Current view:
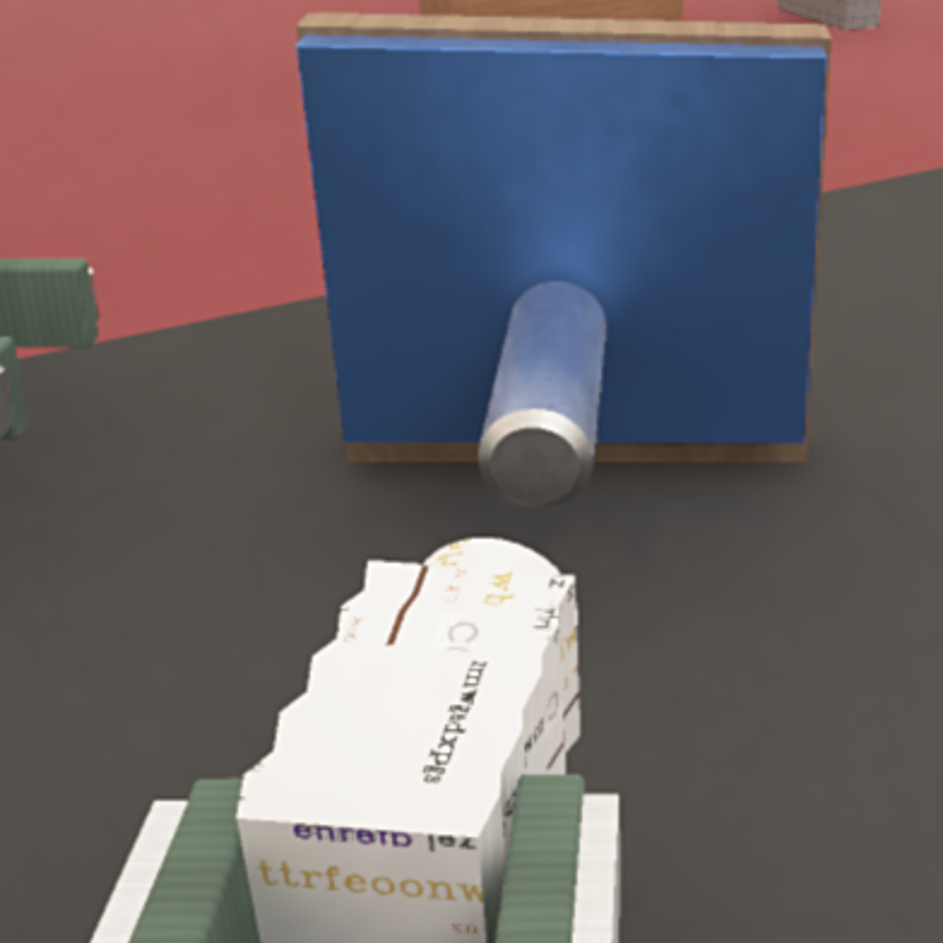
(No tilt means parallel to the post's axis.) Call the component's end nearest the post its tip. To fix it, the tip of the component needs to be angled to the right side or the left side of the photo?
It needs to be angled to the left side.
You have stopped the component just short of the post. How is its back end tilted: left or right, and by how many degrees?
Left, 8°
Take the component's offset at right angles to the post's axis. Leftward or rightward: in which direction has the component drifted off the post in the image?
Leftward
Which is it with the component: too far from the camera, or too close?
Too close to the camera, 1 mm.
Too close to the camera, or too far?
Too close.
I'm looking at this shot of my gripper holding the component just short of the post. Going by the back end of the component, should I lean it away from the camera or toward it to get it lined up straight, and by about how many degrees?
Toward the camera, 2°
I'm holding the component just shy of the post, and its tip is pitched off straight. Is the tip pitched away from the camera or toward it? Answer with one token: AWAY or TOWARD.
TOWARD
